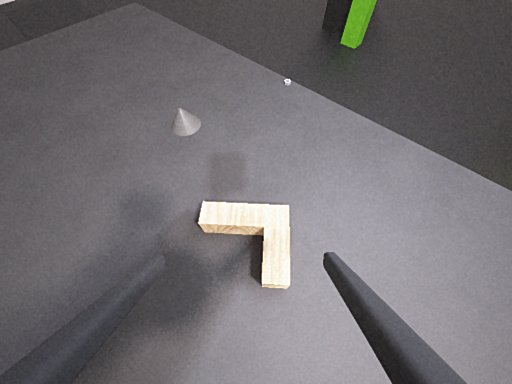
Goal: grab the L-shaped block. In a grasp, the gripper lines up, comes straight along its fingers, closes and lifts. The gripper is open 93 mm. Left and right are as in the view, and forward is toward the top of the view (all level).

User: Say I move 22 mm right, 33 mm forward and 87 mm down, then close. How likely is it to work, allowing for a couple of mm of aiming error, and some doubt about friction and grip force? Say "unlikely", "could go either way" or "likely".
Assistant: likely

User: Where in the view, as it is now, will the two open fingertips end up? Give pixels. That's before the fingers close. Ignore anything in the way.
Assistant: (227, 246) and (318, 245)

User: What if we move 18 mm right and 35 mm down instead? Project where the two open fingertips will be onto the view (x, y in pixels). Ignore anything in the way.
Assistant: (207, 272) and (335, 270)

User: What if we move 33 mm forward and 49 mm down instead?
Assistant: (195, 234) and (302, 232)
